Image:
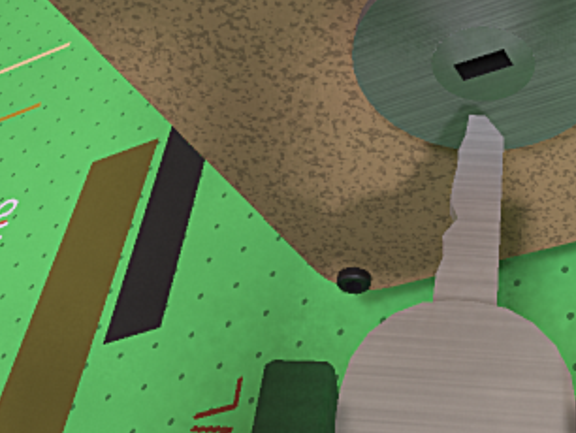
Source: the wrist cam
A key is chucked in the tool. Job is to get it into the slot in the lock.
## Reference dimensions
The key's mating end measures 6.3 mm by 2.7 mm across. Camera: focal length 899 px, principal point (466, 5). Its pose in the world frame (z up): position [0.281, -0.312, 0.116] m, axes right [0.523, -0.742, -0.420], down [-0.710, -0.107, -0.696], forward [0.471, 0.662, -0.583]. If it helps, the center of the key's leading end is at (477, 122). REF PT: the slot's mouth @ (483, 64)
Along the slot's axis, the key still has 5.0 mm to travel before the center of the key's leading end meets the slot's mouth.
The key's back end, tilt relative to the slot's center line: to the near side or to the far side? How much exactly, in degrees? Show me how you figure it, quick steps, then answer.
If it were straight, the key would be seen about 48° from end-on
It's seen about 51° from end-on
Its back end leans 51 - 48 = 3° to the far side, so its leading end points to the near side
Answer: far side, 3 degrees

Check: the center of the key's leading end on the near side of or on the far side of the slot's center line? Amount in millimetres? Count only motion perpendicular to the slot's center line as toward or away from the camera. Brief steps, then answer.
Leading end at (477, 122), slot at (483, 64)
Gap along the axis ≈ 5.0 mm
Pushed straight in, it lands at (477, 92)
Its miss has a component of 27.5 px to the far side
Scale that way ≈ 5.88 px/mm
Offset = 27.5 / 5.88 = 4.7 mm
Answer: far side, 4.7 mm

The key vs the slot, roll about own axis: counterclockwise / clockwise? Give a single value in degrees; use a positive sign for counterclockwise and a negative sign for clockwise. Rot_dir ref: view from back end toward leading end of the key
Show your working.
Across its leading end, its midline runs from (469, 122) to (485, 123)
Matched to the slot, that would run from (469, 124) to (484, 121)
So it's rolled about 26° clockwise
Answer: -26

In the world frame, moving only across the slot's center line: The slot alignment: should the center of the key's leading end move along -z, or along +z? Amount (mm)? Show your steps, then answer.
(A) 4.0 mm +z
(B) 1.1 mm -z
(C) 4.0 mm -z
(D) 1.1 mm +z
Move right ≈ 0.6 mm, along [0.51, -0.75, -0.42]
Move to the far side ≈ -4.7 mm, along [-0.23, 0.35, -0.91]
z: 0.6 × -0.42 + -4.7 × -0.91 = 4.0 mm
Answer: A

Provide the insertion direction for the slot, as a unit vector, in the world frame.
[0.83, 0.56, 0.00]
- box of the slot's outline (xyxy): [452, 48, 513, 80]
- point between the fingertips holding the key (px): (457, 402)
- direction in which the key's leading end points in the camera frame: [0.06, -0.68, 0.73]
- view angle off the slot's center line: 44 degrees
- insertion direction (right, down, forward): [0.02, -0.65, 0.76]
